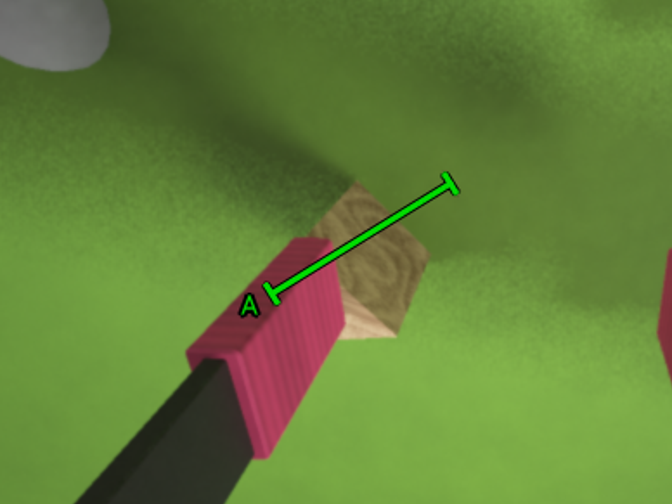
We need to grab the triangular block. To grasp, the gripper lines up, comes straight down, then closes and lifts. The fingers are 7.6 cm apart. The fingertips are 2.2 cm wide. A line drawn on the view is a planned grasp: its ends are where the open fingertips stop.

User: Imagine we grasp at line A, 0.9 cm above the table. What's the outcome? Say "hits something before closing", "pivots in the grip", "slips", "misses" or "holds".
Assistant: holds
